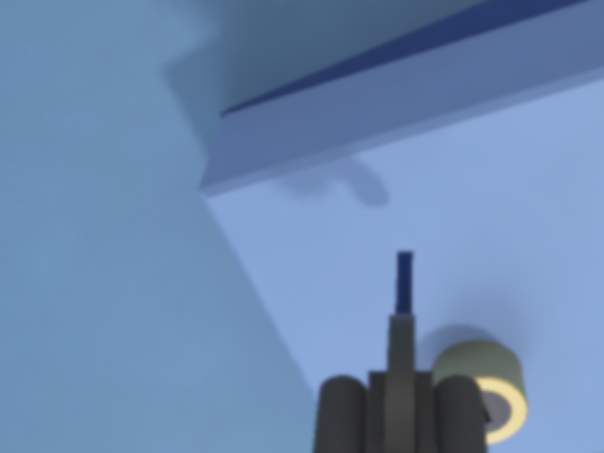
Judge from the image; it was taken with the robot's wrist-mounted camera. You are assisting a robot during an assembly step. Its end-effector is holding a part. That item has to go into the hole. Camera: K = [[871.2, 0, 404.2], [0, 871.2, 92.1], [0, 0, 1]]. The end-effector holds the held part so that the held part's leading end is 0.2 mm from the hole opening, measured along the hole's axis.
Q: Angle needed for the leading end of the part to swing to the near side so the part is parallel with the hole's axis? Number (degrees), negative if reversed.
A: 0
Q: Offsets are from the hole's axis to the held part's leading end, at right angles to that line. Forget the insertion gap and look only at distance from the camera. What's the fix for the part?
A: Move it away from the camera.
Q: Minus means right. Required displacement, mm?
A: -11.7 mm
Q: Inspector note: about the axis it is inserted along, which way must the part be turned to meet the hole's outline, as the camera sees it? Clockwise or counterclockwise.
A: counterclockwise
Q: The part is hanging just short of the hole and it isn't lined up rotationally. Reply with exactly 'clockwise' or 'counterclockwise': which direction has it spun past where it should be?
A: clockwise
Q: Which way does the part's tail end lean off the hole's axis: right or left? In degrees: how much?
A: 1° left
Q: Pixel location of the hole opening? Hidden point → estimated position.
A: [480, 412]
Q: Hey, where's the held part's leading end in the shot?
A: [405, 255]
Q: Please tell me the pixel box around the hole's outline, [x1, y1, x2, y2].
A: [467, 398, 492, 425]
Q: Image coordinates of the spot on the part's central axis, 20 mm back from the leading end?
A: [403, 341]
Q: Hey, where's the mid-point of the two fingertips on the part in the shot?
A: [400, 401]
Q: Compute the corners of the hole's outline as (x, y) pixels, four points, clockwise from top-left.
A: [467, 402], [482, 398], [492, 422], [477, 425]
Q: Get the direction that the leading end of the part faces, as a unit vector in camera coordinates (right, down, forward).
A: [0.02, -0.48, 0.88]
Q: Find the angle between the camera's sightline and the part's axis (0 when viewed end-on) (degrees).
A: 39
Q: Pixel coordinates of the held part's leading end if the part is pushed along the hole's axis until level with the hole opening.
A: [405, 254]
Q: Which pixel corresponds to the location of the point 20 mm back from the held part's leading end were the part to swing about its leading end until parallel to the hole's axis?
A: [406, 340]
